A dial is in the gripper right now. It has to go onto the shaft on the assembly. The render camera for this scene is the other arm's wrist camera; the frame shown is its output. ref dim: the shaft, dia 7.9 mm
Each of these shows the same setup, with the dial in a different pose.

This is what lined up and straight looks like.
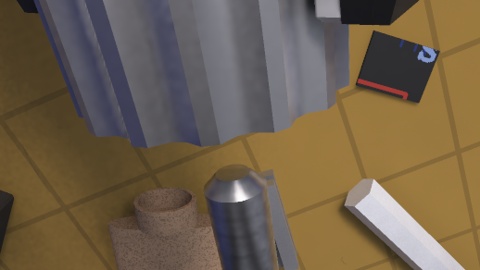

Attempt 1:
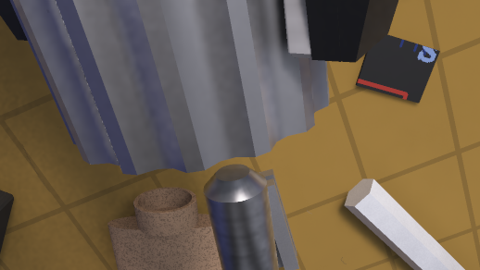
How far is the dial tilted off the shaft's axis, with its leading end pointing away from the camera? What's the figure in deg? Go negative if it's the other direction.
0.0

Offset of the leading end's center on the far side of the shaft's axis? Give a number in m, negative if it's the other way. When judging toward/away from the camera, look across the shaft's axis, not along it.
0.001

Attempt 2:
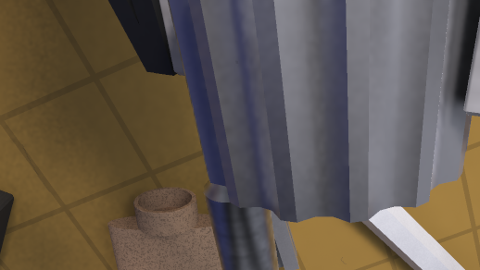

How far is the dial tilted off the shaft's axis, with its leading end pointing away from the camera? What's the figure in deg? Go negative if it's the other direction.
-0.1

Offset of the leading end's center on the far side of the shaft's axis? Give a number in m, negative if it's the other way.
-0.003

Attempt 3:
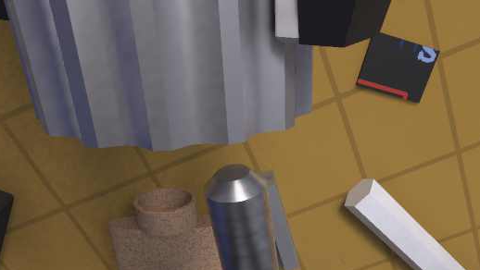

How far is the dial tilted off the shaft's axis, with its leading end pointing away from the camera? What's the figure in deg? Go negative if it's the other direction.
-5.8

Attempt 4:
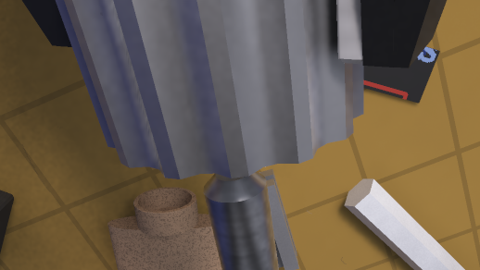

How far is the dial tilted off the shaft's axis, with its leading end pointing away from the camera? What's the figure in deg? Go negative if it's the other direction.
0.0

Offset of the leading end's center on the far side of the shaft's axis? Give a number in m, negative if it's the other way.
0.000

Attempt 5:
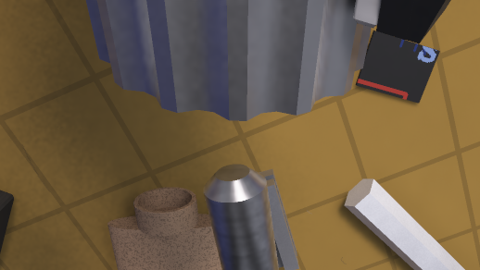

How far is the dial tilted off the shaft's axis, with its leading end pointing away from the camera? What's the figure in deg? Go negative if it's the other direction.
12.2

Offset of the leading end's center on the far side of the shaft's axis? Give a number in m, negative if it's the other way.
0.004

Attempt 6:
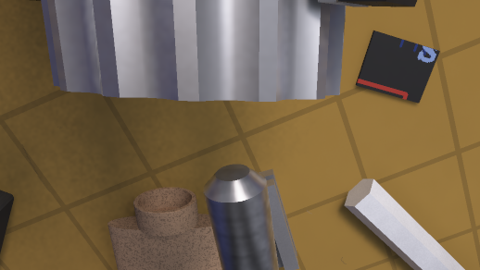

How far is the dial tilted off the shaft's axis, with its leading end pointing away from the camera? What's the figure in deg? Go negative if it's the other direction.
-14.3

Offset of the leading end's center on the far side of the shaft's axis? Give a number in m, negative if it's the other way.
-0.001

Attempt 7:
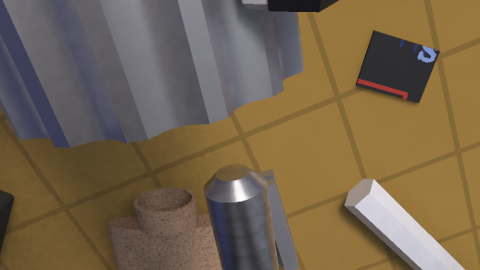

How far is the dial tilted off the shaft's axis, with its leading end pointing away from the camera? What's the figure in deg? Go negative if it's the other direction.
-2.4

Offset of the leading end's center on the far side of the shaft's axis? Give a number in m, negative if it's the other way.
-0.002
